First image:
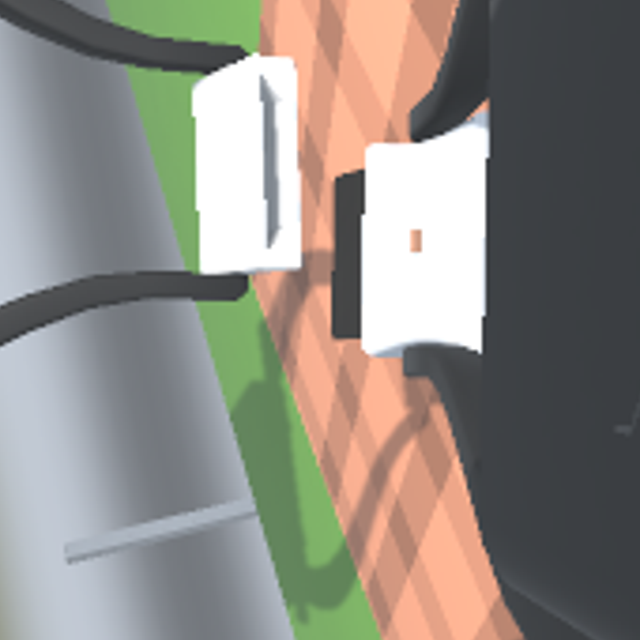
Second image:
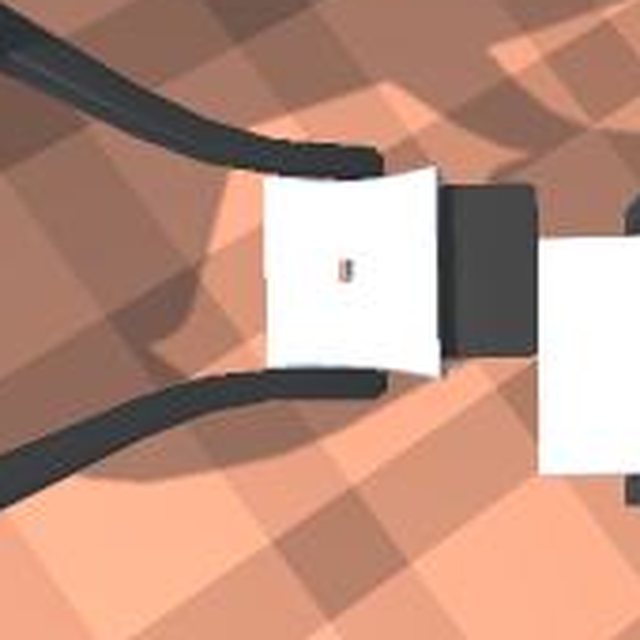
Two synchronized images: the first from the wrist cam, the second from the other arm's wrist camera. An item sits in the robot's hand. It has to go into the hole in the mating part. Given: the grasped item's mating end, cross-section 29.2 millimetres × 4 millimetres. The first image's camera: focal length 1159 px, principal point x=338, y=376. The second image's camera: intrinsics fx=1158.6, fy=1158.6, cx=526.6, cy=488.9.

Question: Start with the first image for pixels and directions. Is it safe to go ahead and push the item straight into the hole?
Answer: No. Twist the item 4.0 degrees anticlockwise, as seen from its back end. Shift the item 0.019 m toward the top of the picture and 0.008 m toward the viewer. Then push it straight in.

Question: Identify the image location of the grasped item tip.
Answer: x=341, y=259

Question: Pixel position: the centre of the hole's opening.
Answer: x=278, y=162

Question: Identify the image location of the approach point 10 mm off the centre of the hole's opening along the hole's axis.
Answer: x=307, y=154

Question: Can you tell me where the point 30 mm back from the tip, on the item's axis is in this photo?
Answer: x=439, y=244

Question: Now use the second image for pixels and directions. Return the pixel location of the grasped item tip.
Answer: x=538, y=271

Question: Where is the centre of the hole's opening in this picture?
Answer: x=541, y=359

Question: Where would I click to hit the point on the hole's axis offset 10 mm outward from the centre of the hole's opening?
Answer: x=478, y=360

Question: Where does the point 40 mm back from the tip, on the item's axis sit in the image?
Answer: x=305, y=278

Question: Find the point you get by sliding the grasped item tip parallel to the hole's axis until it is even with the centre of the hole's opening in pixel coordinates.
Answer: x=546, y=271

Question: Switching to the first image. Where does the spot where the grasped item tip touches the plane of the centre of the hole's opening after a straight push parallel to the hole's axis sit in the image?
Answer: x=337, y=259
